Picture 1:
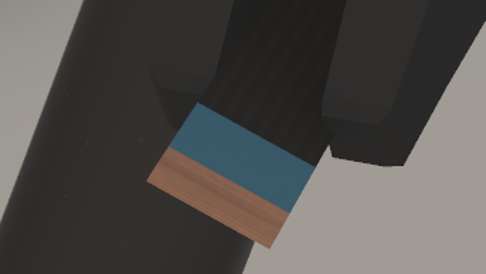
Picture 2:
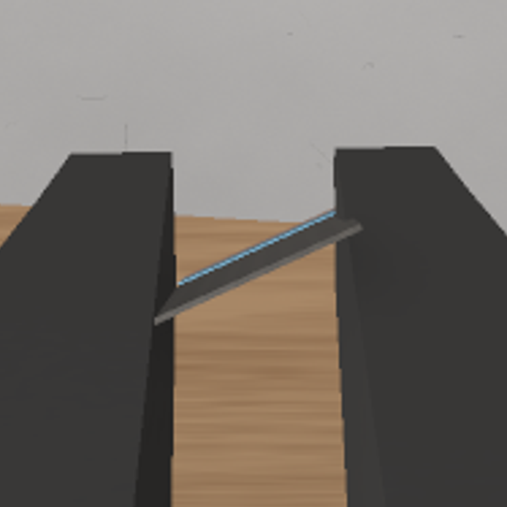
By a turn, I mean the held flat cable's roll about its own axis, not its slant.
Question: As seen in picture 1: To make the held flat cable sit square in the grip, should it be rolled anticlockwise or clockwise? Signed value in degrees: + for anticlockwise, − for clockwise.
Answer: +23

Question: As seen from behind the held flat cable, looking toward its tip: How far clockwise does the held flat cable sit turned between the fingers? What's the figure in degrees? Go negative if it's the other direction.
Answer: -23
